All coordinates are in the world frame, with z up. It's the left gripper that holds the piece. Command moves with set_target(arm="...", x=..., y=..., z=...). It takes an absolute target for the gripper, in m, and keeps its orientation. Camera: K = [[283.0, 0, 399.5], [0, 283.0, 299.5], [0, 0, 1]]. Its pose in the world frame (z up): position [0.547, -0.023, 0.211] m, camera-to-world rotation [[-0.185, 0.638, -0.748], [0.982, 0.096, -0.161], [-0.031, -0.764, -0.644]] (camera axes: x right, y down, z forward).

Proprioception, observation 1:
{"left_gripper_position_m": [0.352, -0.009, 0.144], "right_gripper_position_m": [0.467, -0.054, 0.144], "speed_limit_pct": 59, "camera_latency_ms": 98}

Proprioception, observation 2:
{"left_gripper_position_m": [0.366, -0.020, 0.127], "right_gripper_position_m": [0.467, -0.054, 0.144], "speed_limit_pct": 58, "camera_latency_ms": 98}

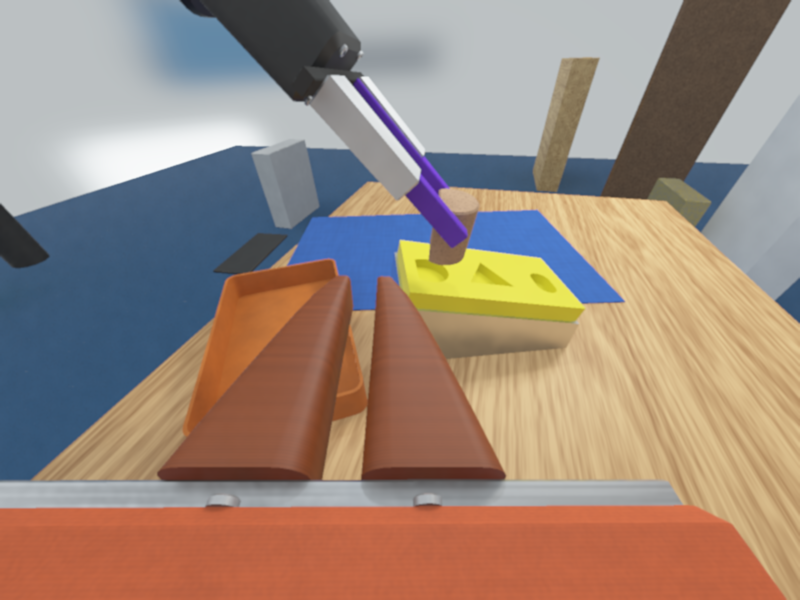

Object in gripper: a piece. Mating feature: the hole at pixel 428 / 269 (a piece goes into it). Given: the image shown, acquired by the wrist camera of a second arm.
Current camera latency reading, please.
98 ms
